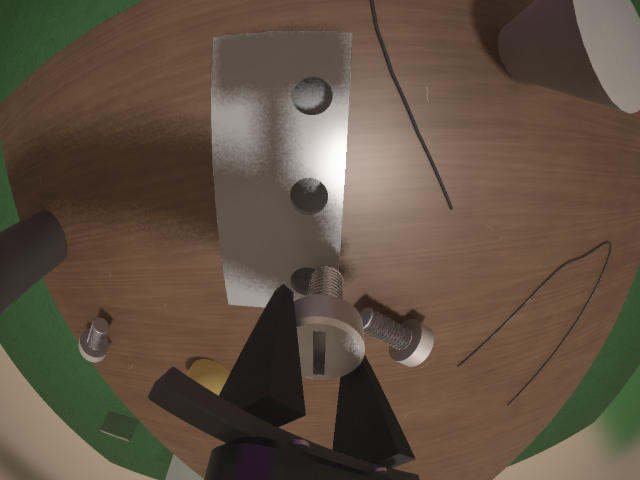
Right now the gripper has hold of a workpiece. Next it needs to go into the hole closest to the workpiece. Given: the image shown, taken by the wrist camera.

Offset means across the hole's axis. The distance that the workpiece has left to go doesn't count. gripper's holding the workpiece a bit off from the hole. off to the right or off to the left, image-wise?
to the right
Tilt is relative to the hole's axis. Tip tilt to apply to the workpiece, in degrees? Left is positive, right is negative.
+3.5°
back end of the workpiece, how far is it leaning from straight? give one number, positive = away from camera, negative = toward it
-1.7°
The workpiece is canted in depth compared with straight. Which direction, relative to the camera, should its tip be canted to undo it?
Toward the camera
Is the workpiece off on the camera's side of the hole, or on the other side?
the camera's side
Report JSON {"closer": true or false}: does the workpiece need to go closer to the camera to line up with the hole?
{"closer": false}
